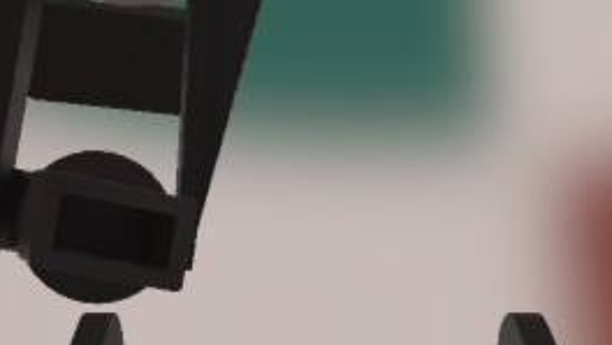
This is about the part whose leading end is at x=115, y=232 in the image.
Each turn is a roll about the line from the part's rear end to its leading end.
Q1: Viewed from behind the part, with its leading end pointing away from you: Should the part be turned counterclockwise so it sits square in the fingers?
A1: no
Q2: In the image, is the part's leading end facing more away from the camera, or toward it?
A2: toward
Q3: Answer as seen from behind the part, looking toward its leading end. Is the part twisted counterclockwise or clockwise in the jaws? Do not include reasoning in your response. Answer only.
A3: counterclockwise
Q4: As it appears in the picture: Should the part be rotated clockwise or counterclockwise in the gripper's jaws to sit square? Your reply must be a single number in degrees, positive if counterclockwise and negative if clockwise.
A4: 6
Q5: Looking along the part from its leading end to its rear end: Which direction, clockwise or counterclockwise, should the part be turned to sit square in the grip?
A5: counterclockwise
